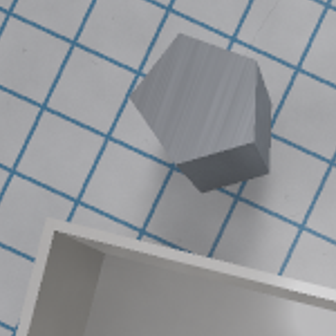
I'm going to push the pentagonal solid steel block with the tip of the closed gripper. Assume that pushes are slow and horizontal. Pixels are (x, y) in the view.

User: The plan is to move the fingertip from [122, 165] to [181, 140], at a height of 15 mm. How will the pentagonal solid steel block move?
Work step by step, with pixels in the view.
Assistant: In the view, it goes mostly right.
The center of mass is at [211, 119]. Projected to the push's height, it's at [214, 125].
The push's line passes through the center of mass.
Pushing right, through the center of mass, slides it with almost no turn.
Answer: It slides along with almost no turn.
